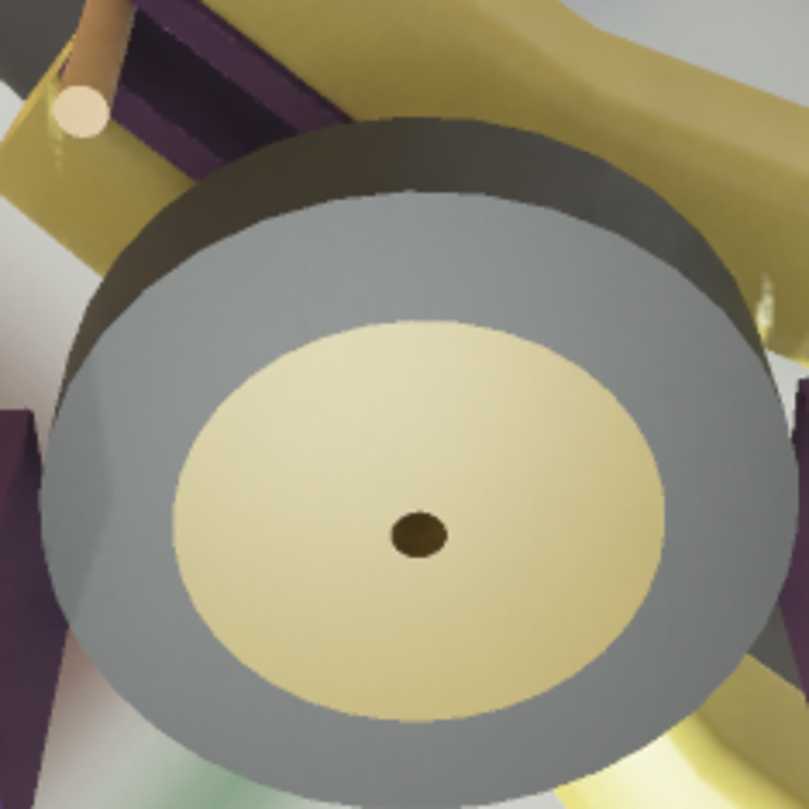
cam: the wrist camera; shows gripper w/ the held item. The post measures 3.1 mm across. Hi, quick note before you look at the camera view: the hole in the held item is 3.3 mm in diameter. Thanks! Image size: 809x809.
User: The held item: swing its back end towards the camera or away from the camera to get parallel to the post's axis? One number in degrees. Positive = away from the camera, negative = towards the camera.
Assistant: 0
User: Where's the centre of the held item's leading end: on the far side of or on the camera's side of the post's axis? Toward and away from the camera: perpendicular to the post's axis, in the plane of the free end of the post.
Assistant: Far side
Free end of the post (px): (81, 111)
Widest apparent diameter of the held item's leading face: 705 px
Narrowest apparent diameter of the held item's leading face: 592 px
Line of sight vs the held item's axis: 33°
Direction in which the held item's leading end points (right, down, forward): [0.00, -0.57, 0.82]
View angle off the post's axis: 25°
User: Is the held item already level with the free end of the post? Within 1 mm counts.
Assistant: Yes
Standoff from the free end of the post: 0.1 mm
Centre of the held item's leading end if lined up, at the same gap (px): (80, 112)
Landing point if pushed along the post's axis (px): (415, 437)
